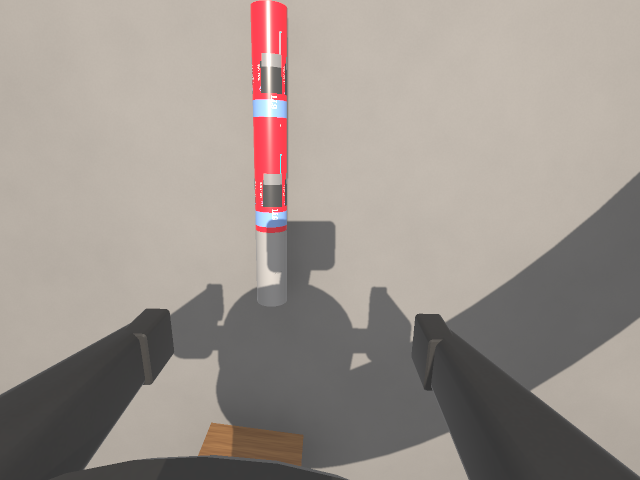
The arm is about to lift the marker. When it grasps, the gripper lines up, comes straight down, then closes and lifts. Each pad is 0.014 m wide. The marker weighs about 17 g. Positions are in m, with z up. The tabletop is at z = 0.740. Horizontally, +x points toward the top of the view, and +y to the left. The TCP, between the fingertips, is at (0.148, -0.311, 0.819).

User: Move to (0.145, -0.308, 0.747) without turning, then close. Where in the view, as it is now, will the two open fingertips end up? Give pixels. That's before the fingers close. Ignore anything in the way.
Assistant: (222, 268) and (374, 270)

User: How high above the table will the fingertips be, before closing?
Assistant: 0.007 m

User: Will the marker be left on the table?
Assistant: No
